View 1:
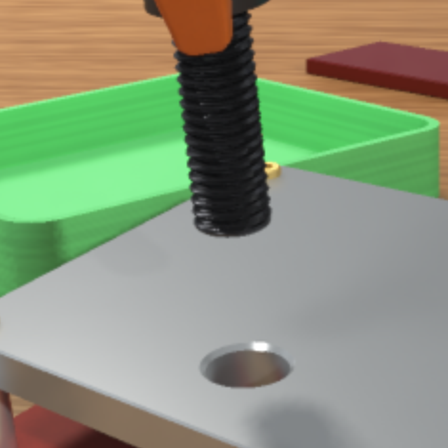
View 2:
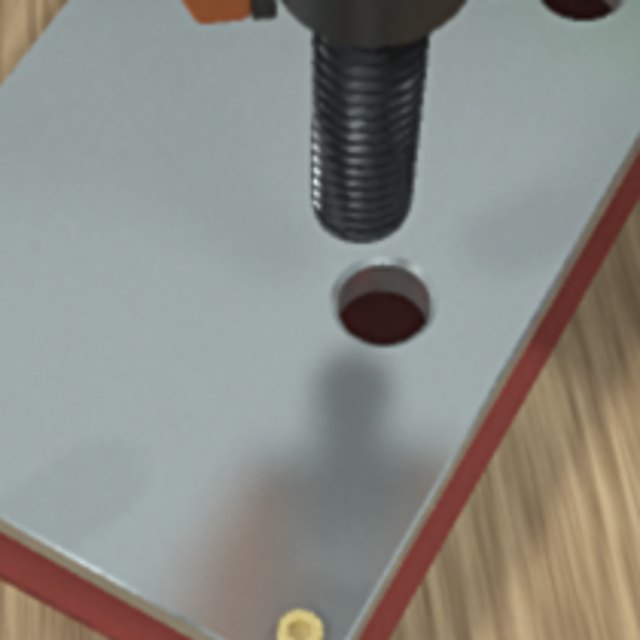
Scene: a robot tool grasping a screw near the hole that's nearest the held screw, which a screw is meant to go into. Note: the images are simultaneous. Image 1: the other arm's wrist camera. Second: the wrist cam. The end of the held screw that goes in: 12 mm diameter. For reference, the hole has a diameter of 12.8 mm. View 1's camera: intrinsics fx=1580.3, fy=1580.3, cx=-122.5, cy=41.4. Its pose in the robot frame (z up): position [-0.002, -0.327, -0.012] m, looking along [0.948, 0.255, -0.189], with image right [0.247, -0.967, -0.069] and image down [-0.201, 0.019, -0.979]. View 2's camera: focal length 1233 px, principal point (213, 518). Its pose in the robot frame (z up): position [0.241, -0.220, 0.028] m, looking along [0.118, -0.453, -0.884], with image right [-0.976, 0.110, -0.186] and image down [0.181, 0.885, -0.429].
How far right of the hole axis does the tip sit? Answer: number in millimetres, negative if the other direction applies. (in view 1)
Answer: 0.3

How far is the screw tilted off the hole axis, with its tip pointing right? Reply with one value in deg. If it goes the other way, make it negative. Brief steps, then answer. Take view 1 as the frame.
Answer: Tip at (232, 222)
20 mm back along its center line: (219, 99)
If it were straight, that would be at (218, 99)
The difference has a component of 0.4 px right
At about 6.85 px/mm, that's 0.4 / 6.85 = 0.1 mm
Its rear end leans asin(0.1 / 20) = 0° that way
So: 0

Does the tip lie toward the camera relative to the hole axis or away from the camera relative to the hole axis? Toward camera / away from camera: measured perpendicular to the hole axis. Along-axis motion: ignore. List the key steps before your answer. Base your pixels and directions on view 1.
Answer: View 1: tip at (232, 222), hole at (247, 364)
View 2: tip at (361, 204), hole at (383, 301)
Let g be the gap along the axis, d the offset away from view 1's camera, and s the offset to the right in view 1
s ≈ 0.3 mm
In view 1 it looks 21.2 mm out along the axis: 0.88 g + 0.47 d = 21.2
In view 2 it looks -3.6 mm across the axis (right is positive): -0.95 d - 0.31 s = -3.6
Solving: g = 22.1 mm, d = 3.7 mm
So: Away
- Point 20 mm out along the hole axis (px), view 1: (233, 245)
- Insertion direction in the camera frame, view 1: [0.16, 0.95, 0.26]
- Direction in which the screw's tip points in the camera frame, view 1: [0.16, 0.95, 0.27]
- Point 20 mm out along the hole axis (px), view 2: (391, 211)
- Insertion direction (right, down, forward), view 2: [0.08, 0.38, 0.92]
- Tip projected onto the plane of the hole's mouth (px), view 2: (356, 304)
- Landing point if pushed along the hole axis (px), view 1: (247, 353)
